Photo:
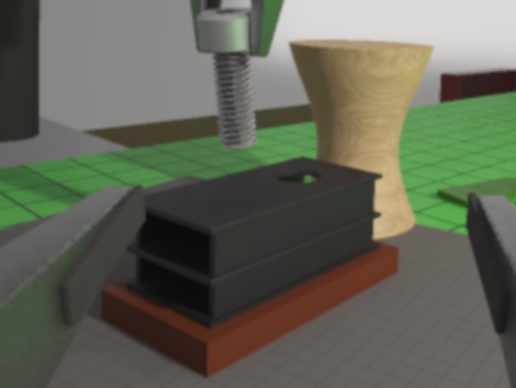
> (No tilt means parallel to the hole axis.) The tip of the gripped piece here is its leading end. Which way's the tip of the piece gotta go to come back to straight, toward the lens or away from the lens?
Toward
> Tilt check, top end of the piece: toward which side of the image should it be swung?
Right
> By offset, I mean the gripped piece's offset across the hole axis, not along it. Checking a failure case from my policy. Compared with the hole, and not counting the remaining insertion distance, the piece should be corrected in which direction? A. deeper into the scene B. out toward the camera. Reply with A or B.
B
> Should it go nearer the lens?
Yes
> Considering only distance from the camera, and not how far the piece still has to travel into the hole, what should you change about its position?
Move it closer to the camera
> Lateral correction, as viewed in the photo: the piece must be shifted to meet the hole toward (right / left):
Right
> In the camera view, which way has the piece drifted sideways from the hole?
To the left
